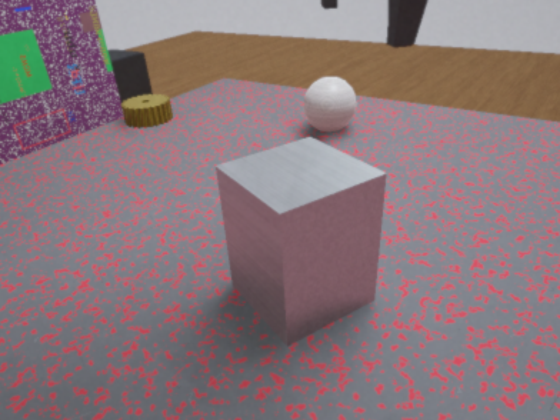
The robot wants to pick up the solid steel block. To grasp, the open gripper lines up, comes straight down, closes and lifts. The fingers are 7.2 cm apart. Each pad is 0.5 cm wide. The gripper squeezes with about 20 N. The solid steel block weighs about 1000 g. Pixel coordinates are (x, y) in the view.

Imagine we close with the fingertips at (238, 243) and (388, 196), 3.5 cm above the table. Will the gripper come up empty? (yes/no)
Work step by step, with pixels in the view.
Way in: clear.
The fingers overlap it by 2.6 cm from their tips.
Width at the pads: 4.6 cm
Once gripped, the pads press on it head-on.
Weight: about 1000 g
Center of mass: (299, 236), 0.3 cm horizontally from the middle of where it's gripped
The pads can hold that.
Answer: no
